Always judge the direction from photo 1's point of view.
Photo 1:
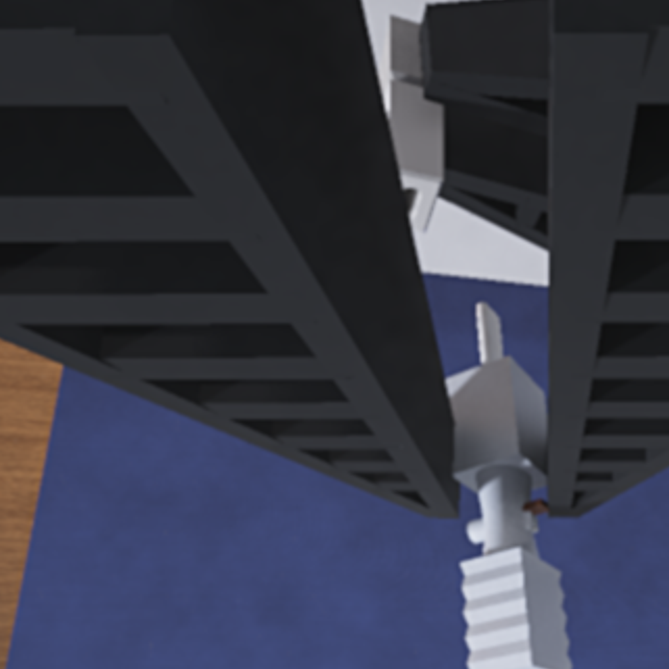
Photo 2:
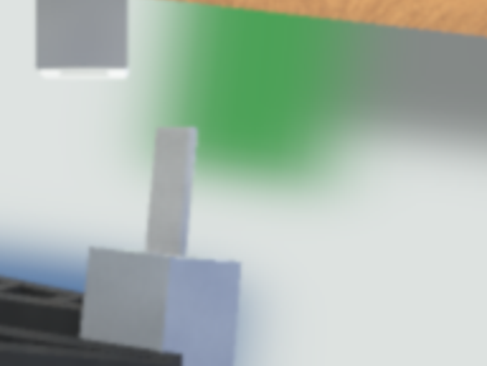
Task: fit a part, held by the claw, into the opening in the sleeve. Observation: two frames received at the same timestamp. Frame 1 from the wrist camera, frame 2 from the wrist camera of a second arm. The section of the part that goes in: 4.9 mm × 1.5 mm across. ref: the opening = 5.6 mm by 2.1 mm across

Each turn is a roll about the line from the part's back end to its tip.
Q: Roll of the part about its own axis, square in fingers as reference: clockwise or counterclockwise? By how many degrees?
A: Counterclockwise, 25 degrees
